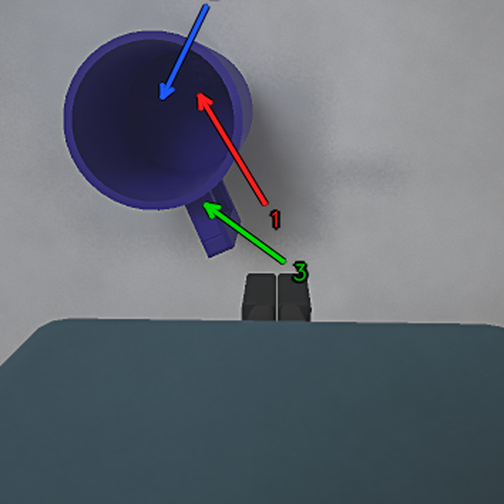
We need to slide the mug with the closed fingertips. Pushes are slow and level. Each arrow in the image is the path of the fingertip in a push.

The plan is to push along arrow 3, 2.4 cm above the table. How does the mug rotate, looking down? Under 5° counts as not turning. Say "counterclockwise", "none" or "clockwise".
clockwise
